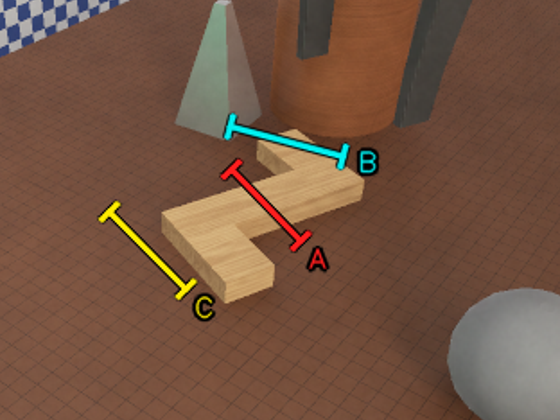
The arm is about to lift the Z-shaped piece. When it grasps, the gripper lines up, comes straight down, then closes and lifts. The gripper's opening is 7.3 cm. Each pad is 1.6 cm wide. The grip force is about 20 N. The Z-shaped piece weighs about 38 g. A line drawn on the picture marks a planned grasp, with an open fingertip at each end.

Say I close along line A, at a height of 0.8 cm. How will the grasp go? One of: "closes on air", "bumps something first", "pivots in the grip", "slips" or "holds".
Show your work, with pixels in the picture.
Open fingertips: [231, 169] and [300, 241]
Way in: clear.
The fingers overlap it by 0.5 cm from their tips.
Width at the pads: 2.7 cm
Once gripped, the pads press on it head-on.
Weight: about 38 g
Center of mass: [264, 205], 0.1 cm horizontally from the middle of where it's gripped
The pads can hold that.
Answer: holds
